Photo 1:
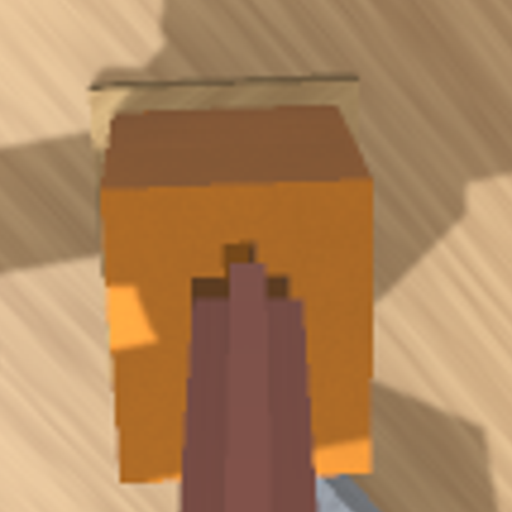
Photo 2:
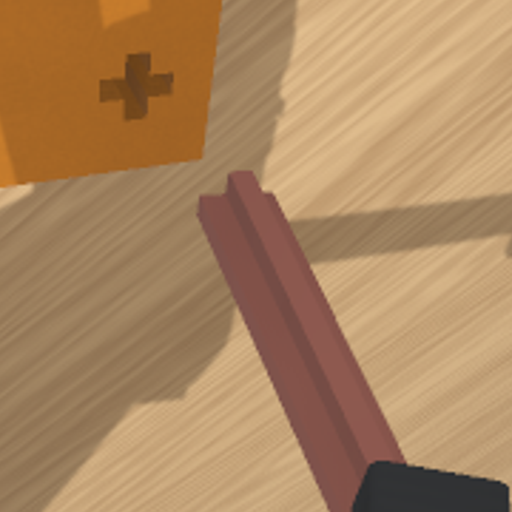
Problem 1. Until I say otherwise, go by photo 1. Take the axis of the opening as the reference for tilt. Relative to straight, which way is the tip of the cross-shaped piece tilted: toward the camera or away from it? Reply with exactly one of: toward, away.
toward
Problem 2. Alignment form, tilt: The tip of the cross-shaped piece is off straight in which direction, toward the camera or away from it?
The tip is off straight by 6° toward the camera.
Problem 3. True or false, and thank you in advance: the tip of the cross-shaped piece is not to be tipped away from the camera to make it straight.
False
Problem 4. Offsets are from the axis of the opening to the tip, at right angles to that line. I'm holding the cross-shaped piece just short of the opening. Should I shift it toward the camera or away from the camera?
I should shift it away from the camera.
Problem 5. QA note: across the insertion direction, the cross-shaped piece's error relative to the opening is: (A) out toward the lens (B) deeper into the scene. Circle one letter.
A
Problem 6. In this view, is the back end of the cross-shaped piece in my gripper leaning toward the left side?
Yes
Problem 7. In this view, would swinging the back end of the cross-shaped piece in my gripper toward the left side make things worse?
Yes
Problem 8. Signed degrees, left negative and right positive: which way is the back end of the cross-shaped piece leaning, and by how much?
-3°
